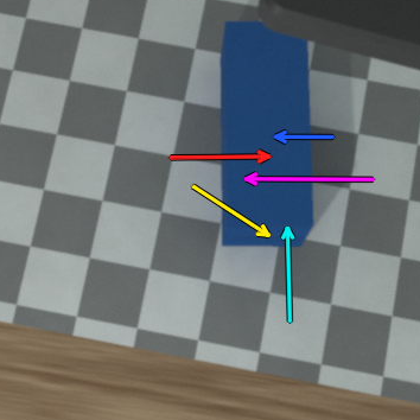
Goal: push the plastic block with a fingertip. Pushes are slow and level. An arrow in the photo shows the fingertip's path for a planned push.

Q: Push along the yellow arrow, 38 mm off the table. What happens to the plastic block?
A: It slides, and turns counterclockwise by about 20° (seen from above).
